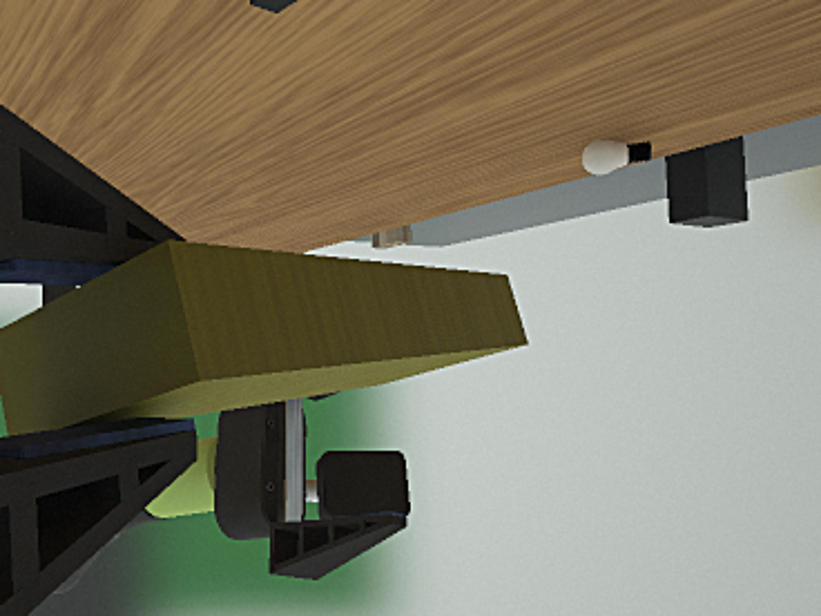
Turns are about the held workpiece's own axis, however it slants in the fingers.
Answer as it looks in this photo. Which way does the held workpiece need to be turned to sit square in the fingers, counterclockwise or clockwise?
clockwise

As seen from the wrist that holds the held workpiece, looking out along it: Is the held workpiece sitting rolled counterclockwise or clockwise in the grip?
counterclockwise

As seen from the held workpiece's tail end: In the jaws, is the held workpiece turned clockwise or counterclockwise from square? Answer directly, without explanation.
counterclockwise
